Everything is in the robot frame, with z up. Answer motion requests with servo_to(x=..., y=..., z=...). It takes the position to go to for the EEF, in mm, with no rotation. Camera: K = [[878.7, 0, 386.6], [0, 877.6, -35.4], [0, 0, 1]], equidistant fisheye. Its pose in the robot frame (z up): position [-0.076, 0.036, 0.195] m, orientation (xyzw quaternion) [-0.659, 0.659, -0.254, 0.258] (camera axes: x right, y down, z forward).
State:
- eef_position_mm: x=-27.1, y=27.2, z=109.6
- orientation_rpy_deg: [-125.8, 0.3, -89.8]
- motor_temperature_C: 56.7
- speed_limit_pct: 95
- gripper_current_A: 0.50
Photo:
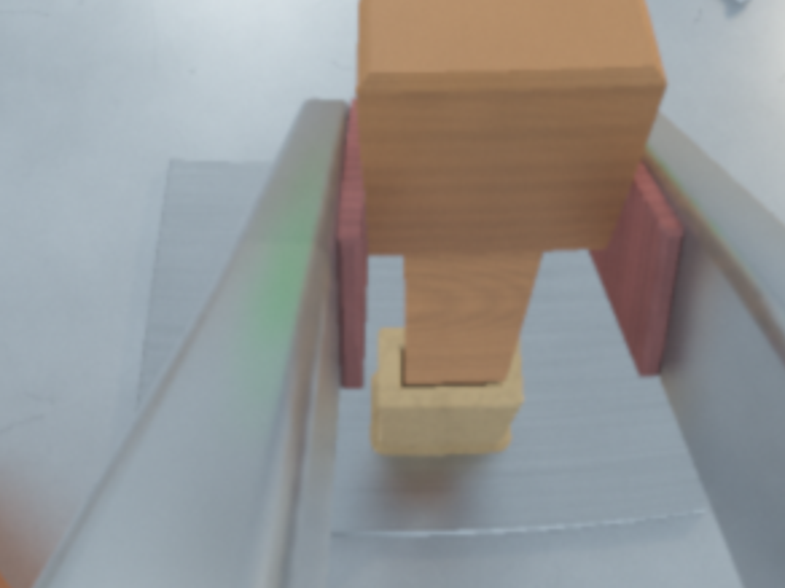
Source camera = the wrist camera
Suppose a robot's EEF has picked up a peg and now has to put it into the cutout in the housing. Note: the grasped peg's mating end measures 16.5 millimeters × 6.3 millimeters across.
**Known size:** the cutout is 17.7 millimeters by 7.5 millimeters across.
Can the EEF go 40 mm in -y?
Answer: servo_to(x=-27.1, y=-12.8, z=109.6)
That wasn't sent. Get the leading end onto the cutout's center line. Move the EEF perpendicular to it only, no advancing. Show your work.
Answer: Now at x=-27.1, y=27.2, z=109.6
Move by x=3.8, y=-0.1, z=0.0
x: -27.1 + 3.8 = -23.3
y: 27.2 - 0.1 = 27.1
z: 109.6 + 0.0 = 109.6
Answer: servo_to(x=-23.3, y=27.1, z=109.6)
